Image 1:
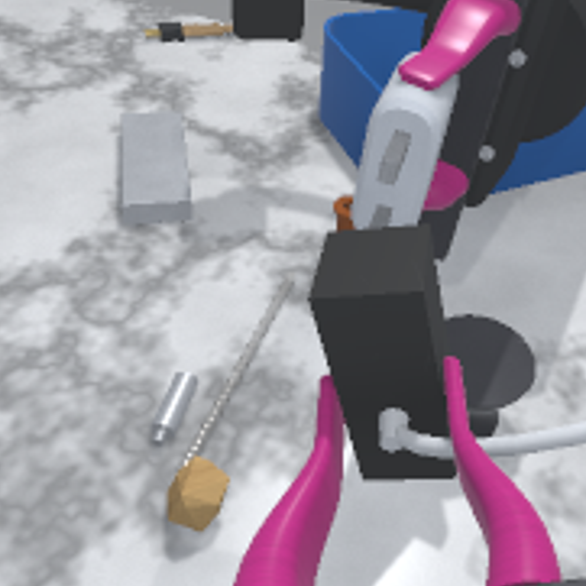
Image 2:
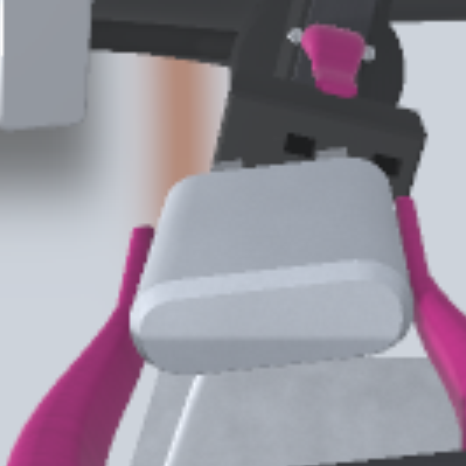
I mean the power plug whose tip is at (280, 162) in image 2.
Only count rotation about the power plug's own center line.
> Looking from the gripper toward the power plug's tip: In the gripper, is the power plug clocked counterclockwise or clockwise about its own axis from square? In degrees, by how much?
0 deg
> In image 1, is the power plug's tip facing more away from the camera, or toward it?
Toward
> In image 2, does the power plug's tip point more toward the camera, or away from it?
Away
